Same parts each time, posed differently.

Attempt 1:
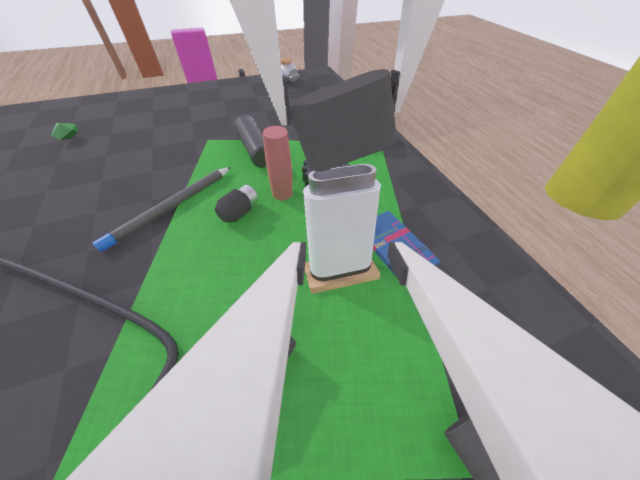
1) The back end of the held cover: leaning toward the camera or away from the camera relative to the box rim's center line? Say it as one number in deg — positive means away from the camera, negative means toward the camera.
-4
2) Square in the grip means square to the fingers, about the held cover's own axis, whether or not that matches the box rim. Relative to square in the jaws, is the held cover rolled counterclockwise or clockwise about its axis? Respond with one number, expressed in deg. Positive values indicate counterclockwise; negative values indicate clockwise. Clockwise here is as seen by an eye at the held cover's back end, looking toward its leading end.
-6
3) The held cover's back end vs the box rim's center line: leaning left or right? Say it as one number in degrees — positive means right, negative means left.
-15
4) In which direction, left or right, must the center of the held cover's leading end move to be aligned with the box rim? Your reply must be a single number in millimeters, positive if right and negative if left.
-4.6
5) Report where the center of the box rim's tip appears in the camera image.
(342, 172)
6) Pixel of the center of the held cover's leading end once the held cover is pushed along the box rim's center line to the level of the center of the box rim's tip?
(350, 182)

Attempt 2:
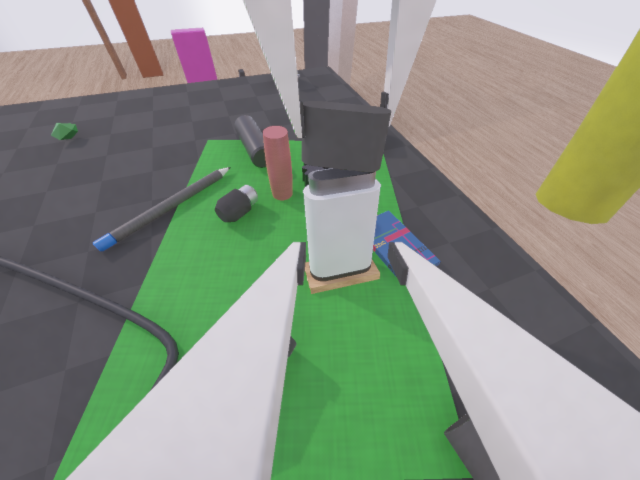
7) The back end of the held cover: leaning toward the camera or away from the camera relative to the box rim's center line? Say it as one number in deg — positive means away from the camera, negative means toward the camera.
3
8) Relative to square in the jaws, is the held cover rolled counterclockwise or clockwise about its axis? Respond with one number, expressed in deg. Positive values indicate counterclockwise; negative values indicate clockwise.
-23
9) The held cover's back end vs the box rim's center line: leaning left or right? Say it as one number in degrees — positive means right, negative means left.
5
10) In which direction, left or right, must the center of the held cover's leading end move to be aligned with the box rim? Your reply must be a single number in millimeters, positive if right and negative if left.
1.3
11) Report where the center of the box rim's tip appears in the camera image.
(342, 172)
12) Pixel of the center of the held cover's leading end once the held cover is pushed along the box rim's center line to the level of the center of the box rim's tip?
(340, 169)
